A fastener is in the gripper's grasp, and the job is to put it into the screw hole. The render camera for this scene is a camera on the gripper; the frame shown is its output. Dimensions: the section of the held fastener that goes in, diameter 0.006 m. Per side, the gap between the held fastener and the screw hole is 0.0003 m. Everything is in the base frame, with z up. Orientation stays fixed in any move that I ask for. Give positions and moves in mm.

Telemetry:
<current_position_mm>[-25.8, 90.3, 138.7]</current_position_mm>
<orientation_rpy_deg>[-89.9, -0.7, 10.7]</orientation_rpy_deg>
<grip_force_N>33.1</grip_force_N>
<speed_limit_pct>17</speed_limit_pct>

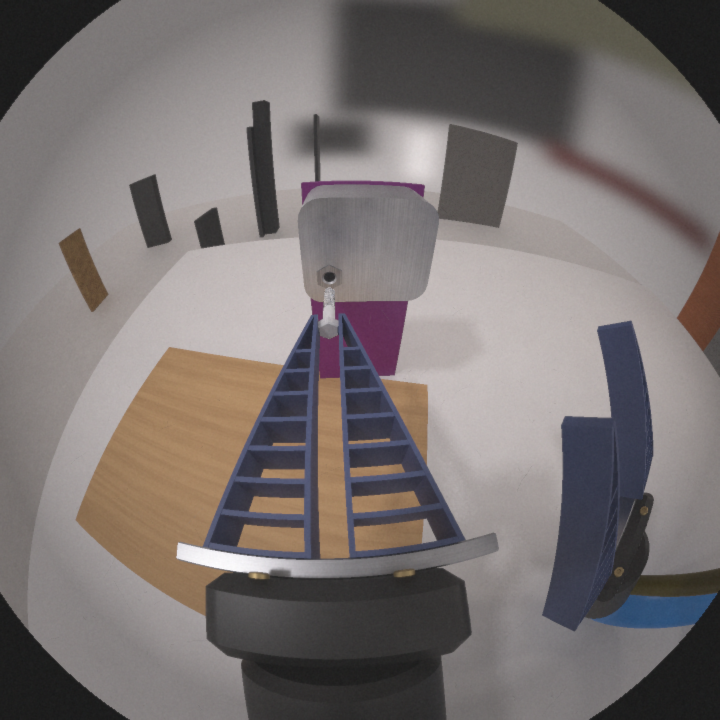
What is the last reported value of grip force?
33.1 N
